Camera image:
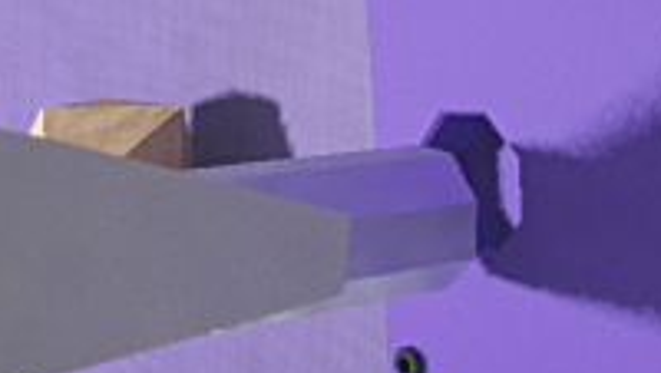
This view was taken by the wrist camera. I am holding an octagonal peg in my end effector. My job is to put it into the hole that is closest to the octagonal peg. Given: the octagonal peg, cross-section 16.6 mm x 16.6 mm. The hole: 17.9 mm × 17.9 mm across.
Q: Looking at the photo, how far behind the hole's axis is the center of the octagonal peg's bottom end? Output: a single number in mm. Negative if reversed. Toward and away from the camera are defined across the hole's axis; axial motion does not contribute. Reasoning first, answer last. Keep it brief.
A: Leading end at [436, 215], hole at [465, 186]
Gap along the axis ≈ 6.7 mm
Pushed straight in, it lands at [476, 208]
Its miss has a component of 7.3 px toward the viewer
Scale that way ≈ 5.35 px/mm
Offset = 7.3 / 5.35 = 1.4 mm
=> -1.4
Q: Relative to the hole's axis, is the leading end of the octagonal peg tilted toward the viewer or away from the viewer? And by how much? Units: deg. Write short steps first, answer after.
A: If it were straight, the octagonal peg would be seen about 50° from end-on
It's seen about 52° from end-on
Its back end leans 52 - 50 = 2° away from the viewer, so its leading end points toward the viewer
=> Toward, 2 degrees
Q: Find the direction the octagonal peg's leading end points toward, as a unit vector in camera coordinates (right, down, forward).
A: [0.87, -0.11, 0.47]
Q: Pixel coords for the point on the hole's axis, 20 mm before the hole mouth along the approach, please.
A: [338, 205]
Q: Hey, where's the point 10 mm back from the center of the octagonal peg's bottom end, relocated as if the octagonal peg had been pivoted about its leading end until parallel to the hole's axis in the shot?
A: [371, 226]
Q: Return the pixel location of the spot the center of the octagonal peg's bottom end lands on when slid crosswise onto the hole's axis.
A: [425, 192]
